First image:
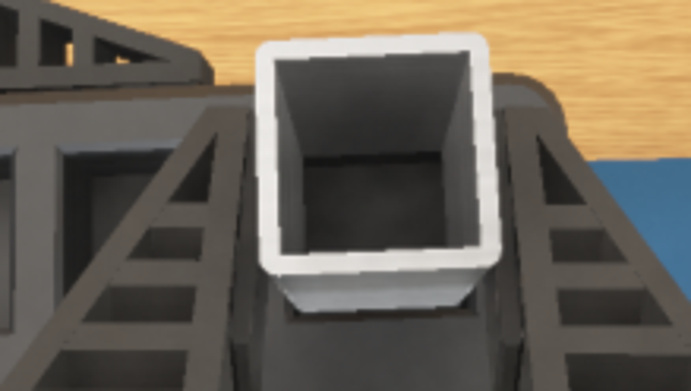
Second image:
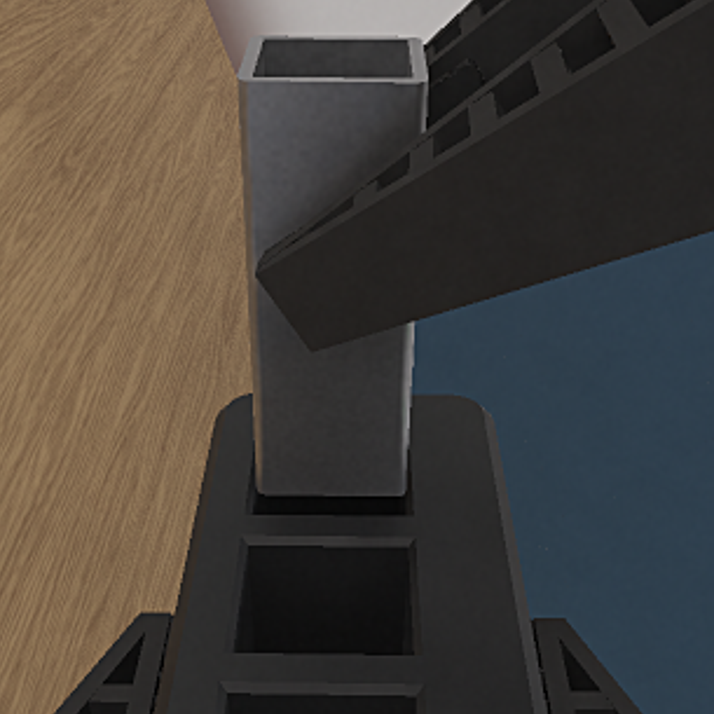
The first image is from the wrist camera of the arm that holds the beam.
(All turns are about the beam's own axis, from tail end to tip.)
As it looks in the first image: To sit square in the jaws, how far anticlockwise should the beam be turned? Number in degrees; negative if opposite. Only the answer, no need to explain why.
-3

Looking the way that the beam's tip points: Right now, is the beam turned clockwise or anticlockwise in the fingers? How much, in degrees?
anticlockwise, 3°
